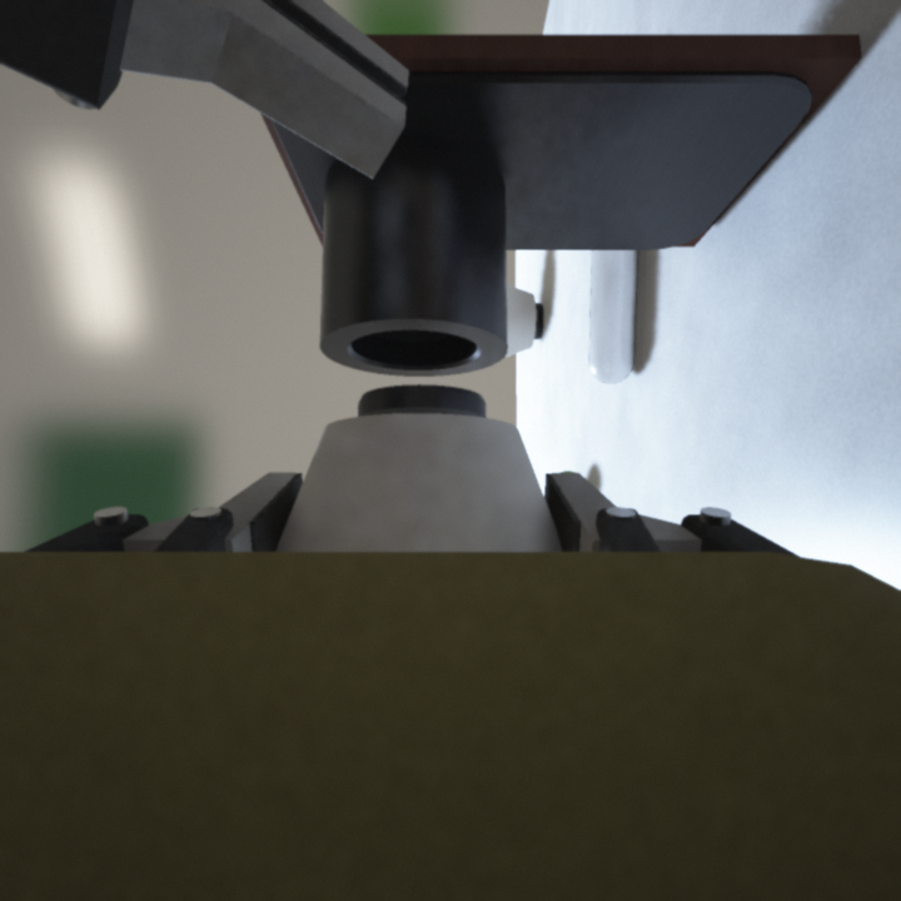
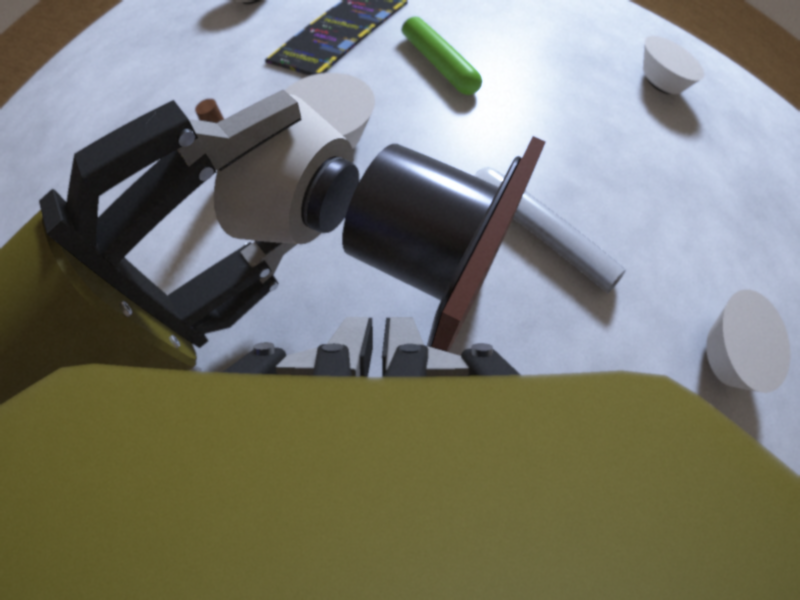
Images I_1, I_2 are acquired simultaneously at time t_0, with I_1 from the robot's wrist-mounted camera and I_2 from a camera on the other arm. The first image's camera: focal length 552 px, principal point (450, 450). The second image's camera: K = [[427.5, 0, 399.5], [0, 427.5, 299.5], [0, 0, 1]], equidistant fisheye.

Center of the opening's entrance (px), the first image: (414, 352)
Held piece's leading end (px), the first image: (422, 399)
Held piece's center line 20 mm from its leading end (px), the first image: (422, 493)
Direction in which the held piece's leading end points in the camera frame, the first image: [0.00, -0.99, 0.13]
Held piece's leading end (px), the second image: (340, 199)
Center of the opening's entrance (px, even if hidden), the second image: (374, 200)
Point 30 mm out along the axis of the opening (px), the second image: (302, 169)
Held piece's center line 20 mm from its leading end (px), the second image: (294, 179)
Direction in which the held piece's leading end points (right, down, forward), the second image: [0.88, 0.44, -0.16]
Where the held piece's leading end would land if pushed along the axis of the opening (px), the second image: (368, 212)
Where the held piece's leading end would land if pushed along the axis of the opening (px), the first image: (423, 346)

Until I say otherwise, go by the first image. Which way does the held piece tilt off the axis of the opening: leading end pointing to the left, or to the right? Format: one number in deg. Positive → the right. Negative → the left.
0
